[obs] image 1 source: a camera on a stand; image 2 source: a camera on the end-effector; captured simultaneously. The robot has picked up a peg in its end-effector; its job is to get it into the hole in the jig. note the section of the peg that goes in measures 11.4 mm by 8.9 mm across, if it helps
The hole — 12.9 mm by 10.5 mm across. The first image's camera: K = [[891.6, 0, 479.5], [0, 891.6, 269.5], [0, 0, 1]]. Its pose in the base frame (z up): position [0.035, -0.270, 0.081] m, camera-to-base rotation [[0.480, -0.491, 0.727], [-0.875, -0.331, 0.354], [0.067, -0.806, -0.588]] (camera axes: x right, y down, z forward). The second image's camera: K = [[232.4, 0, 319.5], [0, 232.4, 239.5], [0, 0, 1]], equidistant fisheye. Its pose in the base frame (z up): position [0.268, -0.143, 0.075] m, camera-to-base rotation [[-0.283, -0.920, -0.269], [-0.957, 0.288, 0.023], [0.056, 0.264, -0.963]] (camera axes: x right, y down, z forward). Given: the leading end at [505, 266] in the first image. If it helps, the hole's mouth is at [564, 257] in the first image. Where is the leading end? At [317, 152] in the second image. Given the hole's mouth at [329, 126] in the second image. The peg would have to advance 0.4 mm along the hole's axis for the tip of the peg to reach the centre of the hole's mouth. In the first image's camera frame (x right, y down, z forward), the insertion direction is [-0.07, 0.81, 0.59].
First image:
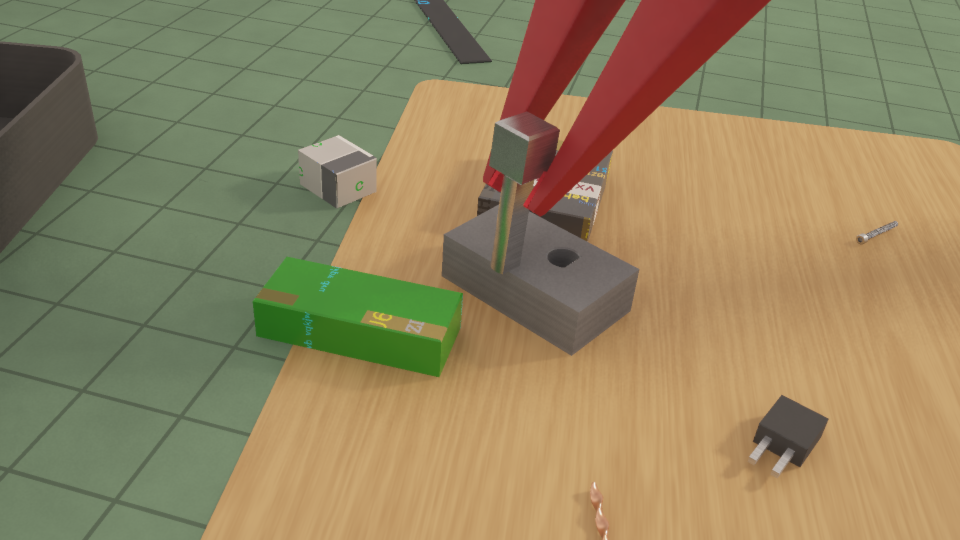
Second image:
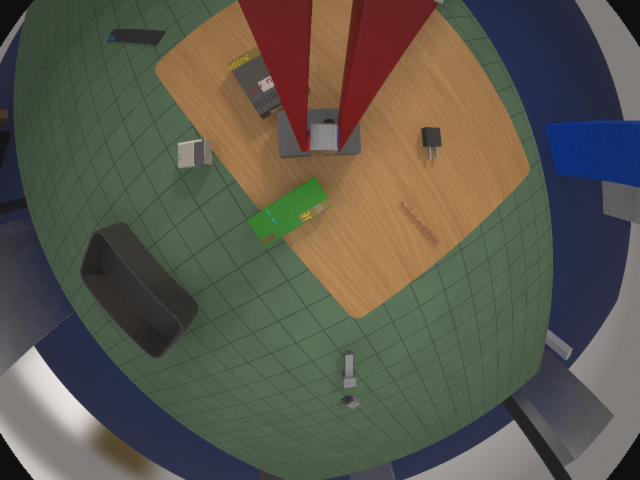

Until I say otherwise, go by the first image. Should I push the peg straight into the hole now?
Not yet. Swing the peg's top 3 degrees to the left, pivoting on its leading end. Roll it 3 degrees anticlockwise, as seen from its top. Move the peg 22 mm to the right and 11 mm further from the camera. Then push it straight in.
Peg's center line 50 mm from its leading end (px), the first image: [523, 148]
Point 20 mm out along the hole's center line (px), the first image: [570, 213]
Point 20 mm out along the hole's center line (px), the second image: [332, 120]
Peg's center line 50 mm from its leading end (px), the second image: [323, 139]
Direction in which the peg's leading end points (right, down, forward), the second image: [-0.08, -0.22, 0.97]
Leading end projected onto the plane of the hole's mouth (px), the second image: [317, 152]
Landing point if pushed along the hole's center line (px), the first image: [505, 267]

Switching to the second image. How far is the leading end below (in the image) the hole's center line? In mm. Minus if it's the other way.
23
